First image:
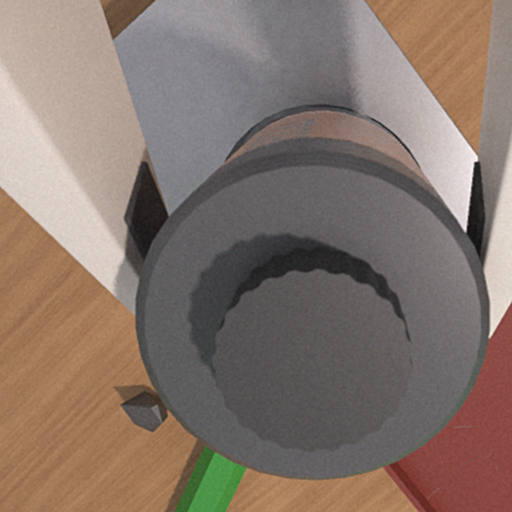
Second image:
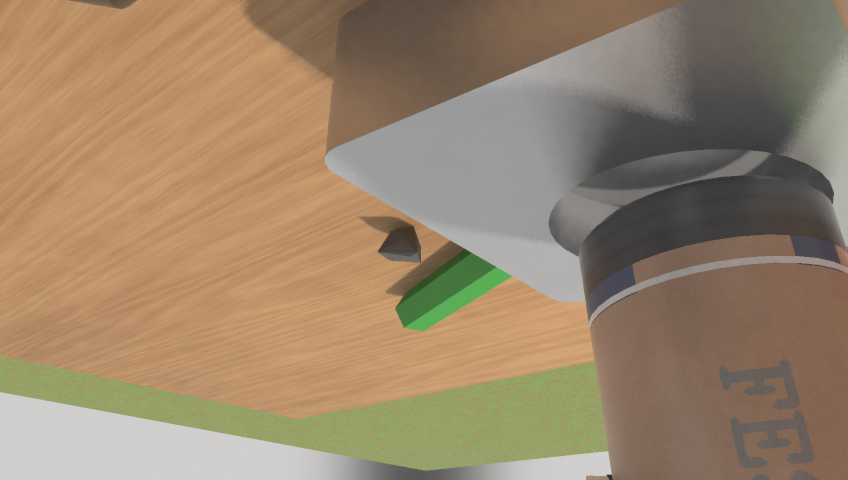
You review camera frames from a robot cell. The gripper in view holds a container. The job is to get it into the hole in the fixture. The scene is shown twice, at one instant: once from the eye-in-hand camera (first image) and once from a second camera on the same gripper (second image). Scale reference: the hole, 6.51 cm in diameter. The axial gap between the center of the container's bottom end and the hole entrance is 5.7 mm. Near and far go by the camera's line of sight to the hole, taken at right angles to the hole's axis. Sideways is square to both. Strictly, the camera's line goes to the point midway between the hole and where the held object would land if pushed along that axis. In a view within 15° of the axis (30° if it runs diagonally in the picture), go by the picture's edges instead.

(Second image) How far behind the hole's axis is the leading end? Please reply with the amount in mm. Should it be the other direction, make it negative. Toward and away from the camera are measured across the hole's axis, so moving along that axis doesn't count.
-3
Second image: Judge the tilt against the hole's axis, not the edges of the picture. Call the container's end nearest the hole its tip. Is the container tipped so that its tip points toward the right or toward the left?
Its tip points toward the left.
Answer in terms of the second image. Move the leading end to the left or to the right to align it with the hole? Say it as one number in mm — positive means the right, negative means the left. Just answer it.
-3
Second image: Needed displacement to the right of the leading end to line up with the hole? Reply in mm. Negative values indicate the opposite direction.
-3
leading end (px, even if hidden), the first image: [326, 207]
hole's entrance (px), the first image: [323, 216]
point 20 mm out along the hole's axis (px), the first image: [315, 234]
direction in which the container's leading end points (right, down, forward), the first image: [-0.08, -0.33, 0.94]
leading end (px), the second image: [699, 233]
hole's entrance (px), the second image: [684, 219]
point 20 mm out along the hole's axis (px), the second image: [693, 296]
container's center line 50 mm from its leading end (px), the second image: [749, 449]
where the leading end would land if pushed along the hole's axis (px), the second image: [696, 212]
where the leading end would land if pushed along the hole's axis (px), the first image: [328, 203]
